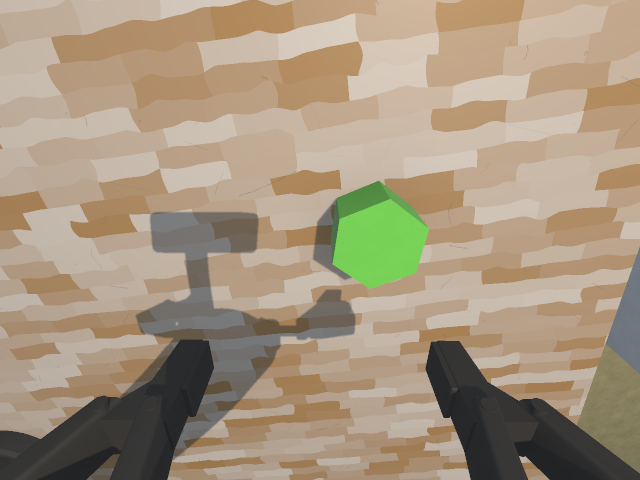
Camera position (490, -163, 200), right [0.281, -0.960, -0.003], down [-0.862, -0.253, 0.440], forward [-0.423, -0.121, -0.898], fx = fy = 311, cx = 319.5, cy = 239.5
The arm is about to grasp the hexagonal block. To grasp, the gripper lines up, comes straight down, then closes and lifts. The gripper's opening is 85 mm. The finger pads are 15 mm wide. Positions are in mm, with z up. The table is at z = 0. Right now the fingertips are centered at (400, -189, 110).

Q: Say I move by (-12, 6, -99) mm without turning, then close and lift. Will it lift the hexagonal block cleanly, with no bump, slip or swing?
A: No
